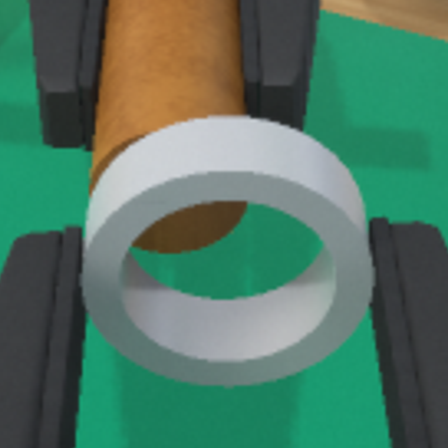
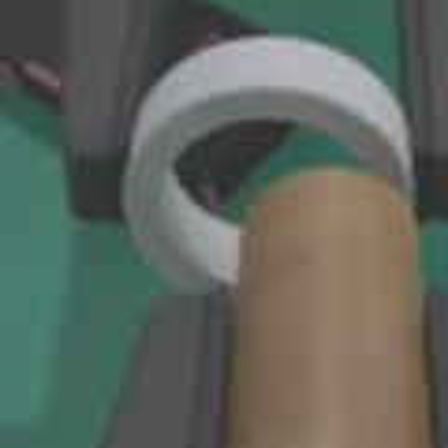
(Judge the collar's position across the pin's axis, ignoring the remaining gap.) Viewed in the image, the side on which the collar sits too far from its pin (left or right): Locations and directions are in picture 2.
Left
